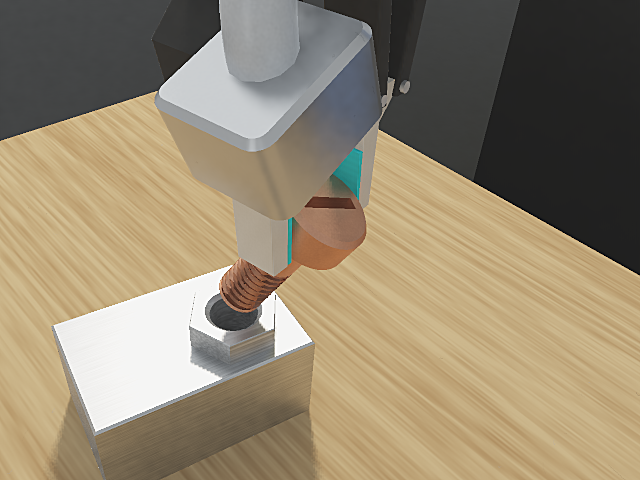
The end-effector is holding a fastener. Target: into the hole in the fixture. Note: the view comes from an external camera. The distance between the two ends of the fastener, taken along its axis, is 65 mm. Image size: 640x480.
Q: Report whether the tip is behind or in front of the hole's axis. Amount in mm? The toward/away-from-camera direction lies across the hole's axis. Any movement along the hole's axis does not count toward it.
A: 2.3 mm in front
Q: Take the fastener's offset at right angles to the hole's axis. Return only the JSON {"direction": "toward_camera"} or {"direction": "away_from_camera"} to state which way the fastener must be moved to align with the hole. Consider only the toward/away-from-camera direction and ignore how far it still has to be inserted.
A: {"direction": "away_from_camera"}
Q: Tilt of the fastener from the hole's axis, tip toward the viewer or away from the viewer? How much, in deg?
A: 11° away
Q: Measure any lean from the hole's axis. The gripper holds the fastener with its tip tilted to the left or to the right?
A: The tip is tilted to the left.
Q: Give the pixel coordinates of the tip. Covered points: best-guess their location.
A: (238, 293)
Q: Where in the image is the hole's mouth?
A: (233, 309)
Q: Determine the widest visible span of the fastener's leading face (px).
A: 43
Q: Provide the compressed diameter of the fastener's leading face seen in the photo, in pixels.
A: 31
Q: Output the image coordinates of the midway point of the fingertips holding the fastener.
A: (307, 228)
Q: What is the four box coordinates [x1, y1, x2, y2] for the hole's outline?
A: [209, 292, 257, 327]
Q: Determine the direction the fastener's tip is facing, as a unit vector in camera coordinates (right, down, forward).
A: [-0.58, 0.55, 0.60]
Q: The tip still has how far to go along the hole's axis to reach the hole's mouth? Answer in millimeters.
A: 12.2 mm
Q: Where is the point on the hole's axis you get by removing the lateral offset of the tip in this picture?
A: (233, 289)
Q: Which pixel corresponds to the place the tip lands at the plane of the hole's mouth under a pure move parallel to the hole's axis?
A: (238, 313)
